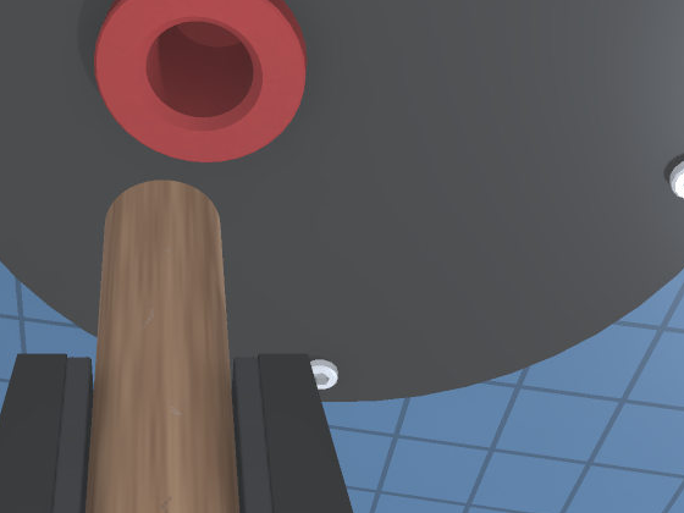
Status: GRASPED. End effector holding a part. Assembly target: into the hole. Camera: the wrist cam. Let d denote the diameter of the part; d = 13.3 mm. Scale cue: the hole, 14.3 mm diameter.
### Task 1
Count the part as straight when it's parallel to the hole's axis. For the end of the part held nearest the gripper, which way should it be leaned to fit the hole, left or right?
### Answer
left
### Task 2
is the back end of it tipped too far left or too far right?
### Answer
right
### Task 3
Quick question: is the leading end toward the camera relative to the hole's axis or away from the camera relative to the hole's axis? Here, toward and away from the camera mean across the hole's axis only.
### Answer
Away
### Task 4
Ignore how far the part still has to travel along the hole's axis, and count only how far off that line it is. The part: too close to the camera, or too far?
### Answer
Too far
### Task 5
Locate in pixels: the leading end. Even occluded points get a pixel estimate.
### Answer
(162, 227)
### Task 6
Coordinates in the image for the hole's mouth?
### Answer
(197, 76)
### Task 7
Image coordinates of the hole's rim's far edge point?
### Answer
(186, 120)
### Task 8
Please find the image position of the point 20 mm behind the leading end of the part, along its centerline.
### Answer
(162, 349)
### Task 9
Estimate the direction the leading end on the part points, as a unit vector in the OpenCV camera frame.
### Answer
[0.00, -0.68, 0.73]
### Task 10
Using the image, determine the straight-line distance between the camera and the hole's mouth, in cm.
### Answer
13.7 cm
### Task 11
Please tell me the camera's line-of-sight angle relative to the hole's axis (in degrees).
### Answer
31.7
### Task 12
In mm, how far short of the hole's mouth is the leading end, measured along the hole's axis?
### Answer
26.4 mm
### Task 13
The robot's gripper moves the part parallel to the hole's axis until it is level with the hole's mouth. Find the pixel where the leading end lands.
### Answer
(192, 103)
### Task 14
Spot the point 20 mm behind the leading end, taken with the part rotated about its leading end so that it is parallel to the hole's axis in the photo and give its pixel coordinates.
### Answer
(132, 351)
